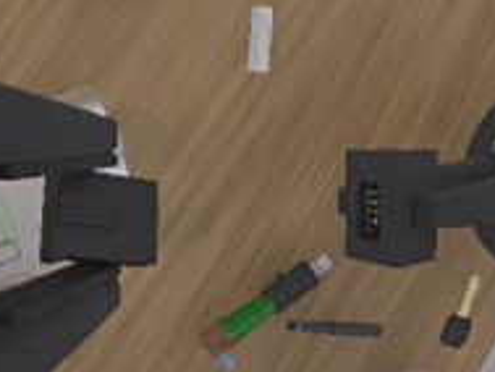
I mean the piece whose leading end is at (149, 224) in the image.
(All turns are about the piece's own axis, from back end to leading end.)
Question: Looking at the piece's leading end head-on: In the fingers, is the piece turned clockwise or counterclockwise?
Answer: clockwise
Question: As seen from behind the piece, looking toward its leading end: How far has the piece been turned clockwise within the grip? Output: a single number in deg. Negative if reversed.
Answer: -16
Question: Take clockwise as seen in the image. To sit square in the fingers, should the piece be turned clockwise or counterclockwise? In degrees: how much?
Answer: 16° clockwise
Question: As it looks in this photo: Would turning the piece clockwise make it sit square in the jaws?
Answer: yes
